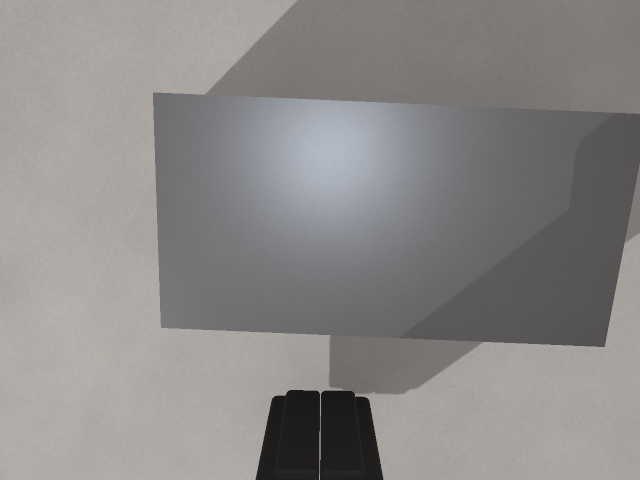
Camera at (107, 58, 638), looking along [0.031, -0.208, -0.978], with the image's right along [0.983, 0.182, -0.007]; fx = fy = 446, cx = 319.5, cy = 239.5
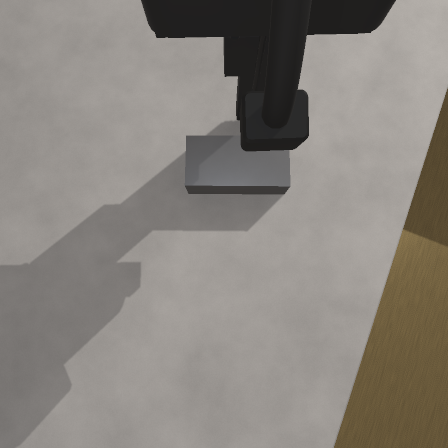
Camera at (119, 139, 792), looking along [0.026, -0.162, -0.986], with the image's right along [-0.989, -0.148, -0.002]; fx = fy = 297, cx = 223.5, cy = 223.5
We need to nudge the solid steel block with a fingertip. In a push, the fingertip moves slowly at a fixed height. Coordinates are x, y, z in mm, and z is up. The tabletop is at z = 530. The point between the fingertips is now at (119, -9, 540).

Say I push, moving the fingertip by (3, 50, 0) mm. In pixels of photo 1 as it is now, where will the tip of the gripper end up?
(374, 231)

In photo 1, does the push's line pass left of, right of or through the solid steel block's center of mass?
Through it

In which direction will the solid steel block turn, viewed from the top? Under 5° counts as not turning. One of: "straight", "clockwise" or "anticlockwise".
straight
